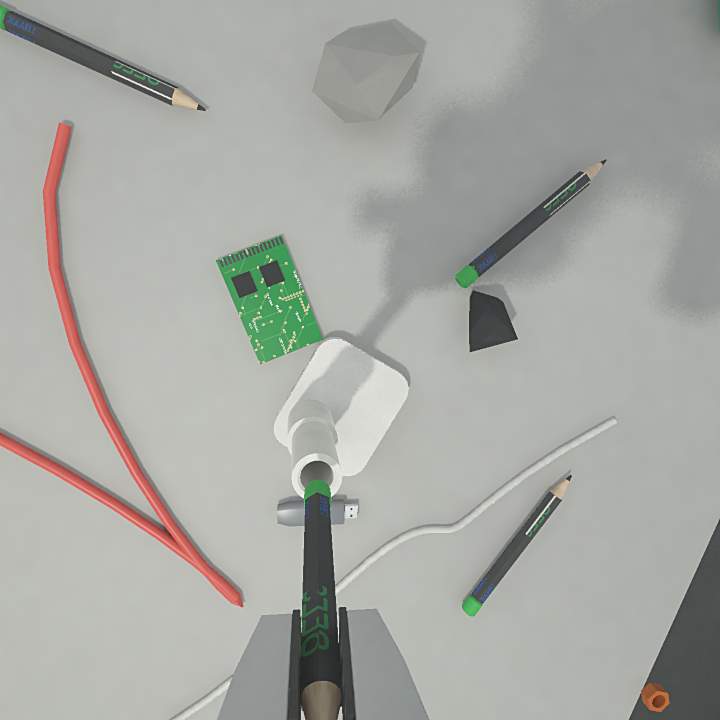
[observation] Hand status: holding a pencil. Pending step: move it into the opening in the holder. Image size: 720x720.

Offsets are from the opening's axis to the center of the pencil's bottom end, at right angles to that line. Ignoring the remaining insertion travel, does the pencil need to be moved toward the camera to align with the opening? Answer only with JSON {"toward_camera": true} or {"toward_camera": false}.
{"toward_camera": false}

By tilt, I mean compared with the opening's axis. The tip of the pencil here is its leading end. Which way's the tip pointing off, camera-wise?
Toward the camera.

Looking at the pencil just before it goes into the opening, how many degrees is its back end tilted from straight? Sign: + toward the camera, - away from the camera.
-3°

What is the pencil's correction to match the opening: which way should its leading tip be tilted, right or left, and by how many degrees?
Left, 3 degrees
